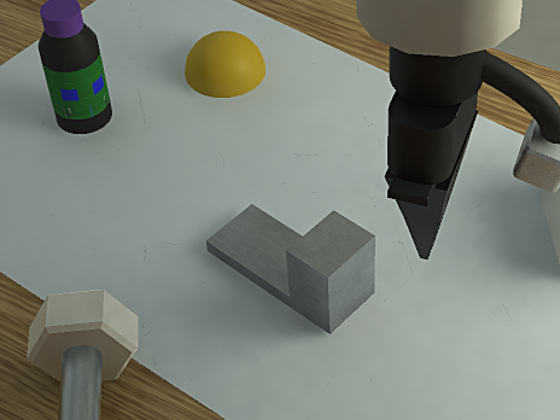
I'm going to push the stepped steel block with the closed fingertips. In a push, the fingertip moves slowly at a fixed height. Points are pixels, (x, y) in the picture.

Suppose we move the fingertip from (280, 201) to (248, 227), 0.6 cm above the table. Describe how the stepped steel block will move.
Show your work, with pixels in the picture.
In the picture, it goes mostly left.
The center of mass is at (313, 266). Projected to the push's height, it's at (313, 281).
The push's line passes above the center of mass.
Pushing left, above the center of mass, turns it counterclockwise.
Answer: It slides, and turns counterclockwise by about 15° (seen from above).
